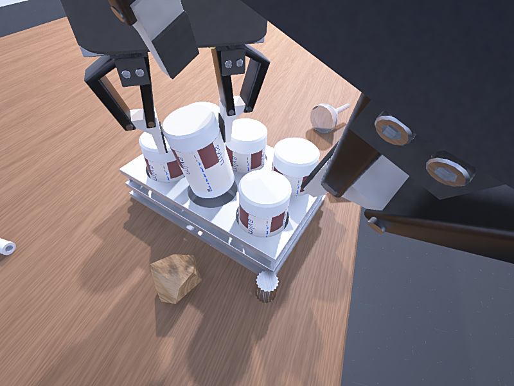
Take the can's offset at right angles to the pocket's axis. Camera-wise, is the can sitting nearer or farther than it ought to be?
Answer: farther
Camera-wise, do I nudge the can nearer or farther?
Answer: nearer
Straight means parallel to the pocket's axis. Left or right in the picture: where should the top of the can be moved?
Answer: Right
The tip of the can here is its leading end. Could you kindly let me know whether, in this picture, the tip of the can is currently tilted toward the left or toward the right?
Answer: The tip is tilted toward the right.
